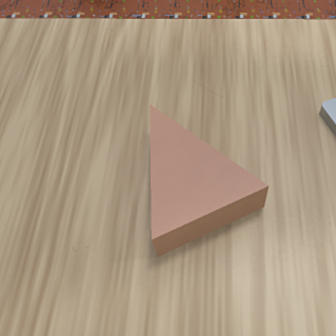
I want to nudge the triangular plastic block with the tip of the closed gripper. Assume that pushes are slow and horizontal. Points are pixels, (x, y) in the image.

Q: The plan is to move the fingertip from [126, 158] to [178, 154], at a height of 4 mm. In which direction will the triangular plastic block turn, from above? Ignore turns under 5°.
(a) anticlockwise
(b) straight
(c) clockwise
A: c

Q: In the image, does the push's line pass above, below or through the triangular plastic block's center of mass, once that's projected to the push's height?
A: Above it

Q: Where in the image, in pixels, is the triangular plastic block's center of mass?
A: [190, 183]

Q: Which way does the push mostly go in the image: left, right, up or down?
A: right
